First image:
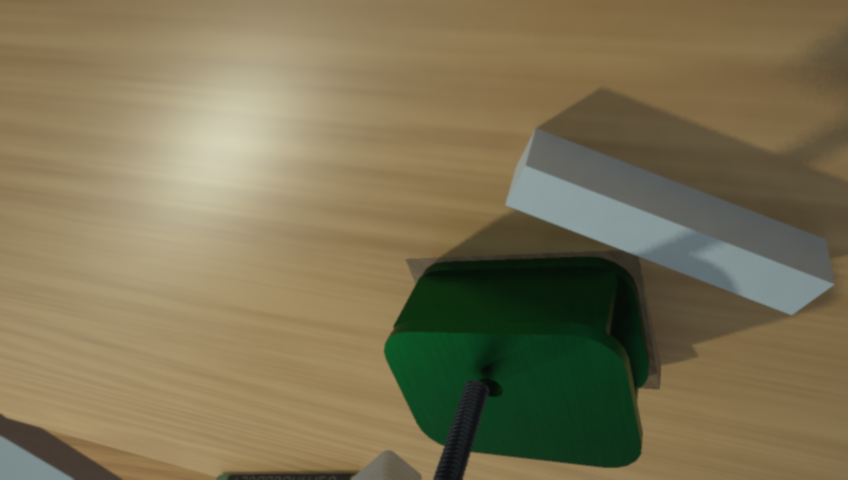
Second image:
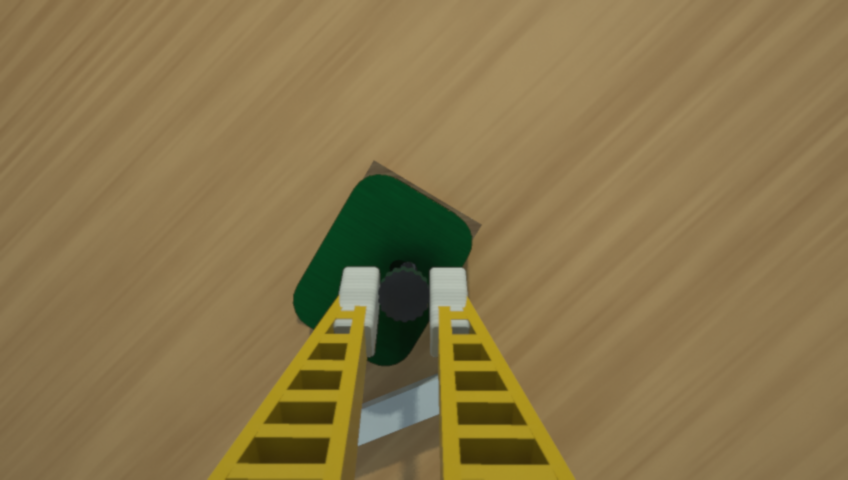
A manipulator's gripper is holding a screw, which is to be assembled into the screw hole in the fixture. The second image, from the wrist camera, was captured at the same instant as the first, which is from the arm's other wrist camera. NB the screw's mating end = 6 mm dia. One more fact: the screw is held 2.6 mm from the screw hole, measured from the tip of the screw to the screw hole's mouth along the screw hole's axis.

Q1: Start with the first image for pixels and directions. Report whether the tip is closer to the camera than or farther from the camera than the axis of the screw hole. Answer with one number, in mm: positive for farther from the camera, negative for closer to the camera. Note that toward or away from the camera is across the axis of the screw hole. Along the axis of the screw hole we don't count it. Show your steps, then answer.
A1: Tip at [477, 387], screw hole at [489, 387]
Gap along the axis ≈ 2.6 mm
Pushed straight in, it lands at [480, 379]
Its miss has a component of 4.4 px closer to the camera
Scale that way ≈ 2.55 px/mm
Offset = 4.4 / 2.55 = 1.7 mm
Answer: -1.7
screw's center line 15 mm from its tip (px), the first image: [460, 440]
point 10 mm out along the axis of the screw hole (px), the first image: [478, 421]
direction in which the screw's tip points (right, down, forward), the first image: [0.31, -0.57, 0.76]
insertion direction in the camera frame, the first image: [0.34, -0.59, 0.73]
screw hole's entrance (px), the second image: [398, 269]
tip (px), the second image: [408, 270]
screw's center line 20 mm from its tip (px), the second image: [406, 282]
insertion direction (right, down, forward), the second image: [0.00, -0.08, 1.00]
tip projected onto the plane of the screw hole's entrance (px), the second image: [408, 269]
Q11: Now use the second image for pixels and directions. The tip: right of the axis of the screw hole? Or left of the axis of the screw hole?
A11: right
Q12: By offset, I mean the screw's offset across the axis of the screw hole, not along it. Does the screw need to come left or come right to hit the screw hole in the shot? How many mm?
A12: Left, 3.3 mm
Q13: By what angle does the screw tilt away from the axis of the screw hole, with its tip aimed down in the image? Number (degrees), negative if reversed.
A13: -2
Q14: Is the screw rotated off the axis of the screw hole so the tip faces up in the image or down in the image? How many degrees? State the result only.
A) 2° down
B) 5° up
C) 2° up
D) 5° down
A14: C
